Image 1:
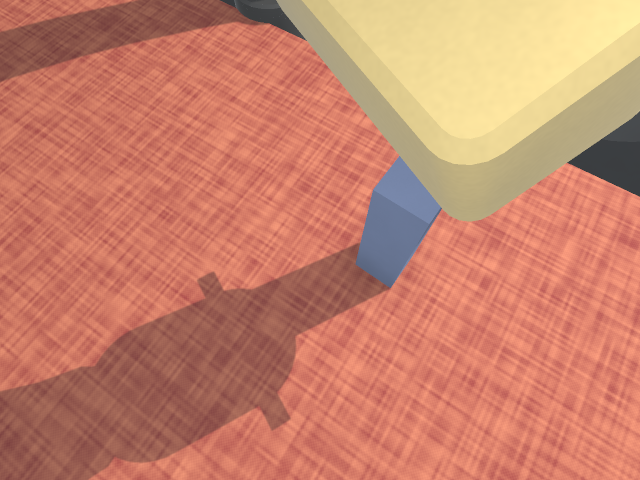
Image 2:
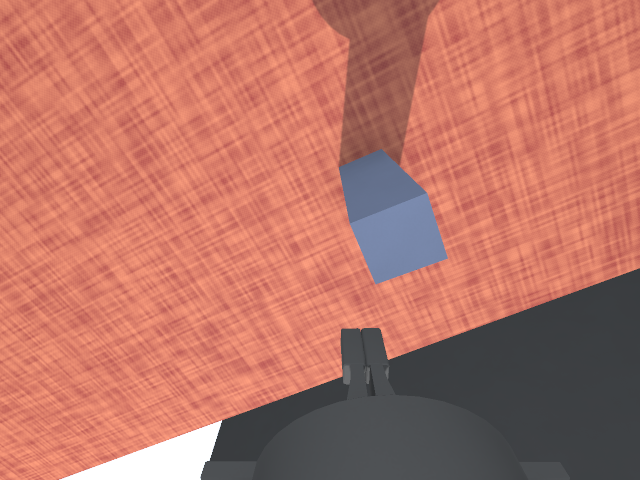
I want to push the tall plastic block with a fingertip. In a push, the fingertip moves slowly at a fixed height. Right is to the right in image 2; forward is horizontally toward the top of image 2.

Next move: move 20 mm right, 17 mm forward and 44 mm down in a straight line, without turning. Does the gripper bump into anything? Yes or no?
No

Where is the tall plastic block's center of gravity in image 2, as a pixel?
(379, 201)
